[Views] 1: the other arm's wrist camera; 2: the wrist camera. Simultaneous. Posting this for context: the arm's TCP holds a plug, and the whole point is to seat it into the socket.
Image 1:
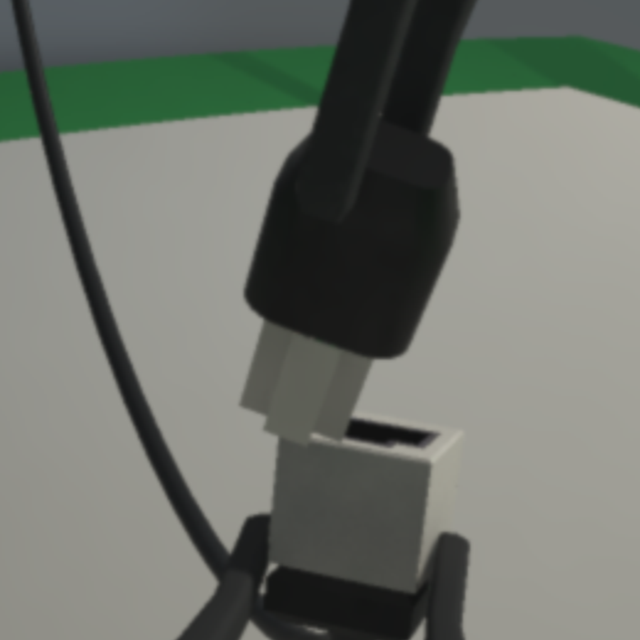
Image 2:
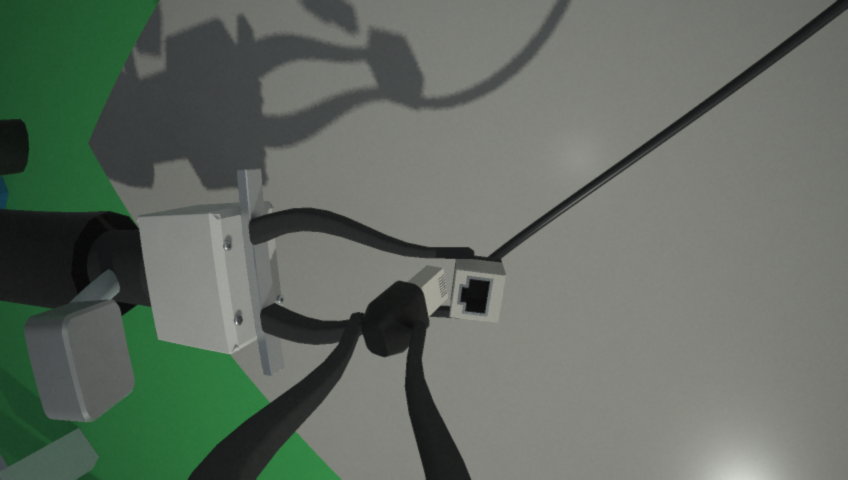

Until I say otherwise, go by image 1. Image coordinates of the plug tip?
[296, 405]
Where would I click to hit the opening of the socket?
[375, 430]
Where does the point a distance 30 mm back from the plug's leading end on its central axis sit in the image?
[372, 188]
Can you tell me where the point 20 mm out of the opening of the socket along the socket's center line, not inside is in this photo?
[395, 265]
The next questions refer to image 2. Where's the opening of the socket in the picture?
[477, 296]
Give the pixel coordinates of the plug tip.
[437, 281]
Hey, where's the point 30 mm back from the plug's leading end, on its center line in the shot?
[383, 330]
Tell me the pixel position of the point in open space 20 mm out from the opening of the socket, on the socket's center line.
[479, 317]
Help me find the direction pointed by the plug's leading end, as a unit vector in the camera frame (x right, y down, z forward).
[0.56, -0.43, 0.71]
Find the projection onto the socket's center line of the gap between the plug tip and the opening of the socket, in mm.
4.8 mm
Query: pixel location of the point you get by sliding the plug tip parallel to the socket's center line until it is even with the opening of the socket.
[438, 276]
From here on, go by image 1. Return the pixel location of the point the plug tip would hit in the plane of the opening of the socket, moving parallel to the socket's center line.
[292, 448]
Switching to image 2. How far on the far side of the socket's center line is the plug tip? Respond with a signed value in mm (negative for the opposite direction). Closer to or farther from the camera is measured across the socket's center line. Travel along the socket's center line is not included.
-6.9
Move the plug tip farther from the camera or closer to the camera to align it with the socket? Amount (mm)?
Farther, 6.9 mm
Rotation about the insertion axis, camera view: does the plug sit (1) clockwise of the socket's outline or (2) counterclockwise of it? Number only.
2
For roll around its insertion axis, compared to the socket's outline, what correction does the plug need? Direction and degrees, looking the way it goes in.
Clockwise 11.1°
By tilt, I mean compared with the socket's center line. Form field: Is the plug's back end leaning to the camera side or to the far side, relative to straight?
The back end leans 18.3° to the far side.
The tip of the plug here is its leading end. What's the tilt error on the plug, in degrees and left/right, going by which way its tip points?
29.6° right
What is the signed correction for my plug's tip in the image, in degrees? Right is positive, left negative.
-29.6°
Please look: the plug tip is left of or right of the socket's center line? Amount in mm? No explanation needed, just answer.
Left, 13.8 mm
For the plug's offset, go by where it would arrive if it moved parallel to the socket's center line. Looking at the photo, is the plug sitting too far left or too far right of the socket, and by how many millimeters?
Too far left, 13.8 mm
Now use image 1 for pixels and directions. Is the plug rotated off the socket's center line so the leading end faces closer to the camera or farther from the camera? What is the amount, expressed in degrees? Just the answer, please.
Farther, 32.9°
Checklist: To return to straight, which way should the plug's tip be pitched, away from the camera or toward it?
The tip should be pitched 32.9° toward the camera.
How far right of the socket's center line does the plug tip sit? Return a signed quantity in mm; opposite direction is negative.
-9.3
